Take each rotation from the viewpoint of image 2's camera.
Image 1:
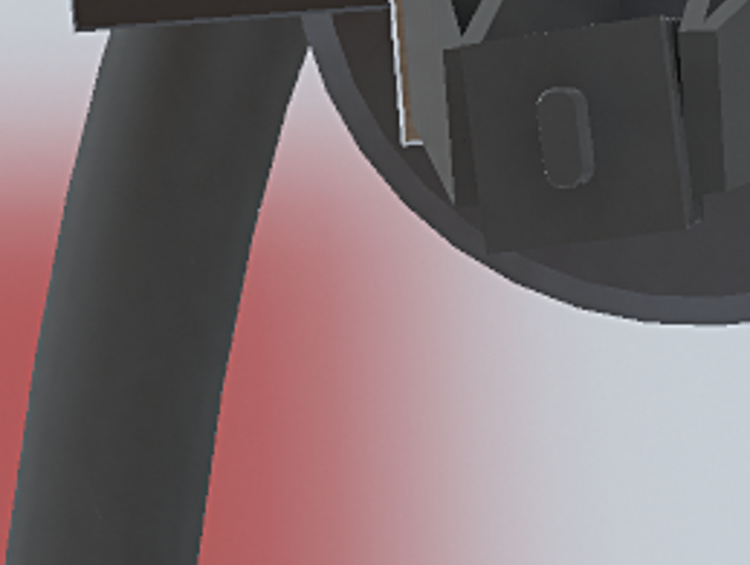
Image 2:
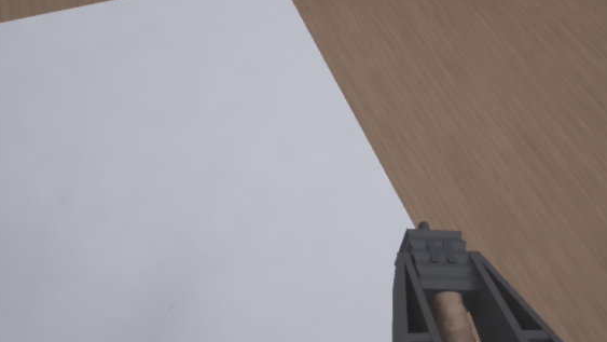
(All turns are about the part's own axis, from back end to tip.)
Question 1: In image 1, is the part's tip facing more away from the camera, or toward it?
Toward
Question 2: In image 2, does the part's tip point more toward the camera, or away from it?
Away
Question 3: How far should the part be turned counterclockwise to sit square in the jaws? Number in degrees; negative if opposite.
4.6
